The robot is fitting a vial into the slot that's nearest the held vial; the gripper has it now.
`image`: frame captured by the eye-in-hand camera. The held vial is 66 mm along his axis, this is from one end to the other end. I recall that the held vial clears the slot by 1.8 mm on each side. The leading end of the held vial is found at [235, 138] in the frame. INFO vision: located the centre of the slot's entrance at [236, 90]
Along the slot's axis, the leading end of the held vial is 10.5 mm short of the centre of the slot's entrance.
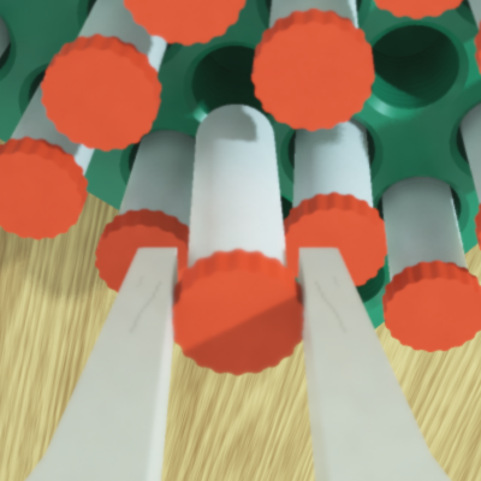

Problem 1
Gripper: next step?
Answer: Tilt the vial's back end 4° left and 5° away from the camera, pivoting on its tip. Shift the vial 1.4 mm left and 6.4 mm towards the camera. Then slide it straight in.

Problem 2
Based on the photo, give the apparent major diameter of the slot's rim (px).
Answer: 91 px

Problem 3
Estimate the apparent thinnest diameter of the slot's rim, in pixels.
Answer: 80 px

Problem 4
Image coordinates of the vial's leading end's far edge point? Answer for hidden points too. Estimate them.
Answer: [230, 168]

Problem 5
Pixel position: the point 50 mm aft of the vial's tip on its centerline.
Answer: [237, 265]

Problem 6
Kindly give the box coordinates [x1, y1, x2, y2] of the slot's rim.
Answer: [190, 49, 281, 129]

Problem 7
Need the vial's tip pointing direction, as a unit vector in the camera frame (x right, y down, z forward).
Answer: [-0.01, -0.53, 0.85]

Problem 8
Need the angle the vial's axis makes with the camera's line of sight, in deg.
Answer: 27°

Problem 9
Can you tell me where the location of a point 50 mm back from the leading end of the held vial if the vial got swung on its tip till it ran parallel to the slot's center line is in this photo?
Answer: [213, 282]

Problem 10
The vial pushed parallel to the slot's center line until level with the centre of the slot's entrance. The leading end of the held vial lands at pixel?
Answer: [238, 115]

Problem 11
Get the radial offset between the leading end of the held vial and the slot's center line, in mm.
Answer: 6.6 mm
